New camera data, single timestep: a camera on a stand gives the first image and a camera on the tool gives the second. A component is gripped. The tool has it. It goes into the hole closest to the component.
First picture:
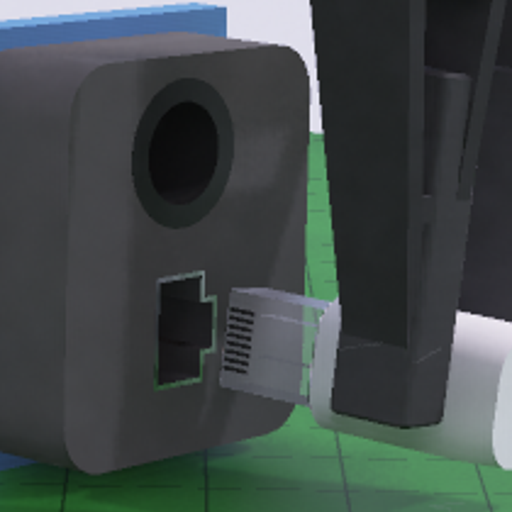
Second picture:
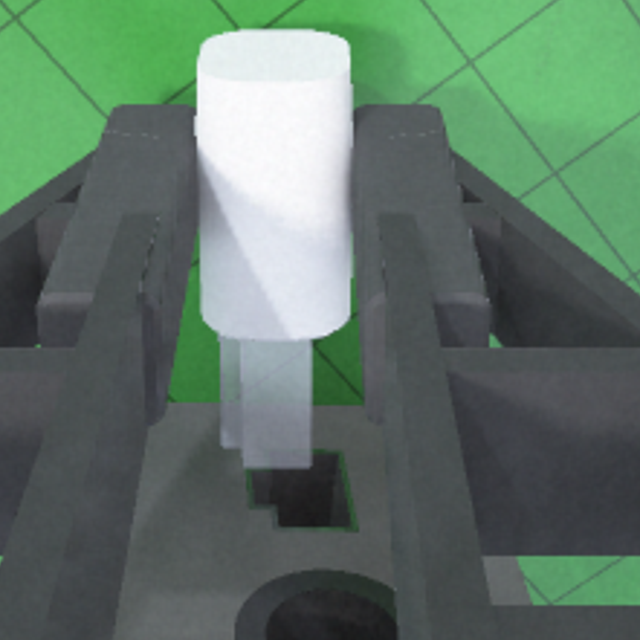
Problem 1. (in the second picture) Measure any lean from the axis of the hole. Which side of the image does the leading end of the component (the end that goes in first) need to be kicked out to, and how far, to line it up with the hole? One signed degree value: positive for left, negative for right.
5°
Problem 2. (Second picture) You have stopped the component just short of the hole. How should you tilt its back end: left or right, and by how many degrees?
Right, 5°
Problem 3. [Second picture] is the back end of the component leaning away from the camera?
yes
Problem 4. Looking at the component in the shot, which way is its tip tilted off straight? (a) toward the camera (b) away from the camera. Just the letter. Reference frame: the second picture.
a
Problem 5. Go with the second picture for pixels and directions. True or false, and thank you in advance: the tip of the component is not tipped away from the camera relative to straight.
True
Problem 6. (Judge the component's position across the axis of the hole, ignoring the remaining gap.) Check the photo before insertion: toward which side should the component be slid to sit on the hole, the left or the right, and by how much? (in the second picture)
The right, 3.8 mm
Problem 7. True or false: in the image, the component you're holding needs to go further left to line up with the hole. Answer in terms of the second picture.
False
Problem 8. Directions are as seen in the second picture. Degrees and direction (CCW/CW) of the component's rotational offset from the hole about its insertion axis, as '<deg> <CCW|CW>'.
6 CW
